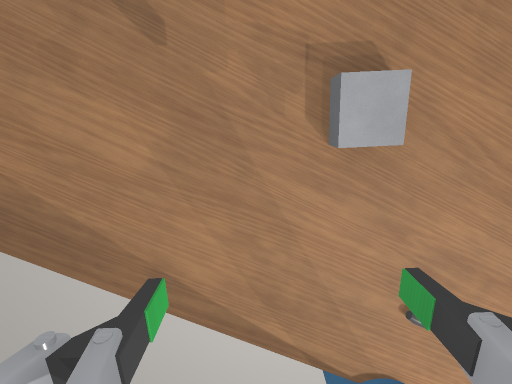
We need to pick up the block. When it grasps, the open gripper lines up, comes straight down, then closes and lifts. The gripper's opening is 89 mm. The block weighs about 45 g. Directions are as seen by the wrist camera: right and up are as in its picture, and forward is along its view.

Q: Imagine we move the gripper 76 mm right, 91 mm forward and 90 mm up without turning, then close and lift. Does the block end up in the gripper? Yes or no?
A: Yes
